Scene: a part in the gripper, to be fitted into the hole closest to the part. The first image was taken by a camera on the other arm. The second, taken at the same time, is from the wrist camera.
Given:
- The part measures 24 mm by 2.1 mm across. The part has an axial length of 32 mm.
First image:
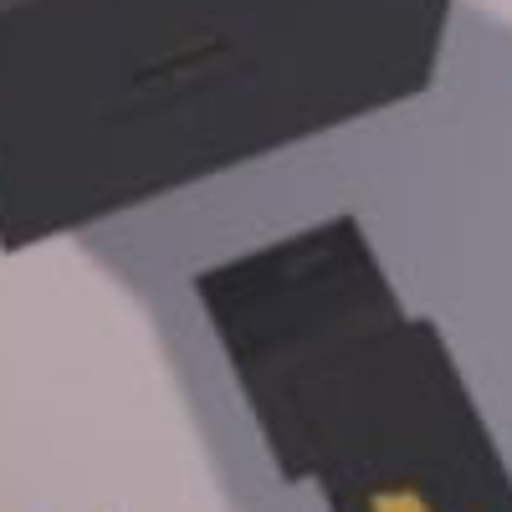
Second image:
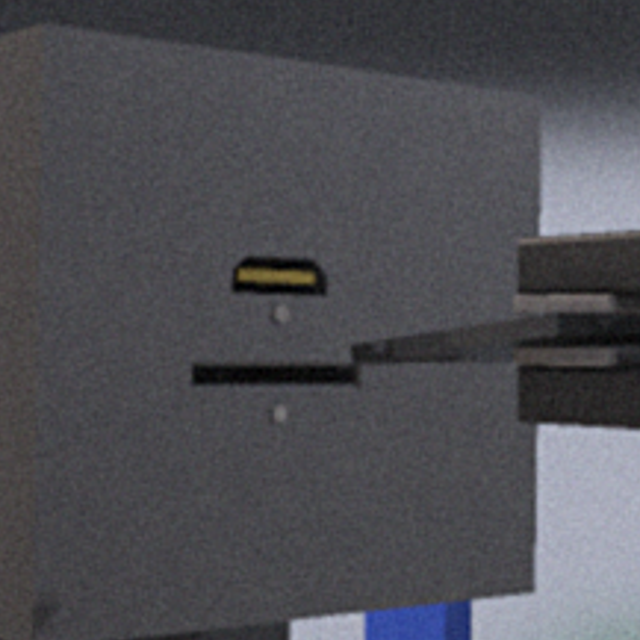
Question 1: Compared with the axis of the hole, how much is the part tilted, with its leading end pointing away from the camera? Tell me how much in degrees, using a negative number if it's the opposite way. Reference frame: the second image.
0
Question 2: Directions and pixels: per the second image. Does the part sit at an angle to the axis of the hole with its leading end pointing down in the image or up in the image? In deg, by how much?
6° down
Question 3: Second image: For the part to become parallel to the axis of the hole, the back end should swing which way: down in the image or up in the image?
Down
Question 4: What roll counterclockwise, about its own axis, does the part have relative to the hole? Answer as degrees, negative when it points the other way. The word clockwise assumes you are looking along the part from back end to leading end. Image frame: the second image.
1
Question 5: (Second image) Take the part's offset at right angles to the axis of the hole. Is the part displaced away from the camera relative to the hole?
Yes
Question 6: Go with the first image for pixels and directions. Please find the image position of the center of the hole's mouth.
(181, 99)
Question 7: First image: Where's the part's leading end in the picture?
(272, 247)
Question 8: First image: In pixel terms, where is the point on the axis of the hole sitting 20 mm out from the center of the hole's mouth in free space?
(235, 215)
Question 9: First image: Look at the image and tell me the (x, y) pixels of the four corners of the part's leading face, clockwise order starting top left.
(191, 276), (351, 211), (350, 218), (192, 282)
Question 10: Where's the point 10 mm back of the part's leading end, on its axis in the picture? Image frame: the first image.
(301, 307)
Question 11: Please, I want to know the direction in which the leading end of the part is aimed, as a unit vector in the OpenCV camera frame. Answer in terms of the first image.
[-0.39, -0.82, 0.42]
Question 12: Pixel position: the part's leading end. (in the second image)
(436, 353)
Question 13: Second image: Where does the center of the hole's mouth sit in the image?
(279, 376)
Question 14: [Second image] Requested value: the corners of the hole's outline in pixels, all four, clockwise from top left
(194, 365), (357, 366), (357, 385), (194, 386)
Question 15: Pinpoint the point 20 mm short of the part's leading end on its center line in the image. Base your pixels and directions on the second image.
(560, 336)
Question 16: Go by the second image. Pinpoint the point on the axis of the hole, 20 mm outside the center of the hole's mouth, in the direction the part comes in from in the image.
(378, 379)
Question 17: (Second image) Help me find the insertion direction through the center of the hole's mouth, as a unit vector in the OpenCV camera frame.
[-0.64, 0.00, 0.77]
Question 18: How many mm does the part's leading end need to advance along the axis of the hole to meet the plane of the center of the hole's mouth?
28 mm
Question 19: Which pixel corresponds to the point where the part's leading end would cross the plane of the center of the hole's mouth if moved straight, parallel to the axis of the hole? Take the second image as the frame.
(294, 351)
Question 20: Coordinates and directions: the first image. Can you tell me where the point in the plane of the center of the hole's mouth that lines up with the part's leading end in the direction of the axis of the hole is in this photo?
(195, 83)
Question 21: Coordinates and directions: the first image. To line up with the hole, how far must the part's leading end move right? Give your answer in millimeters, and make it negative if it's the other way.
-3
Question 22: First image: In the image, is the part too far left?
No
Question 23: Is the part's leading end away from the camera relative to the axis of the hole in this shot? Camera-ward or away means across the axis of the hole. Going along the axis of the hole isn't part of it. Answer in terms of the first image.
No
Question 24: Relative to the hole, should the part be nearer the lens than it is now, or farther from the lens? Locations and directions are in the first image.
Farther
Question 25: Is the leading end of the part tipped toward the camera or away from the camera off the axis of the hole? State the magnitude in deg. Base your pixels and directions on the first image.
6° away
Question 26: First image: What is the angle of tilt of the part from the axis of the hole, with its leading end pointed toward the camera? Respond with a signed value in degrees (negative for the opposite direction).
-6
